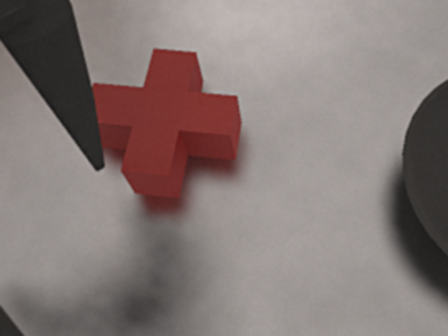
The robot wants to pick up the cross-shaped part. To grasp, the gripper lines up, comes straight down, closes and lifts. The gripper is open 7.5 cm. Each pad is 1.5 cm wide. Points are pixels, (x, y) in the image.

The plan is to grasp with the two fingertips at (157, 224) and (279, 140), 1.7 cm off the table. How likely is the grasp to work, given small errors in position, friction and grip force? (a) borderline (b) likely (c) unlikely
c
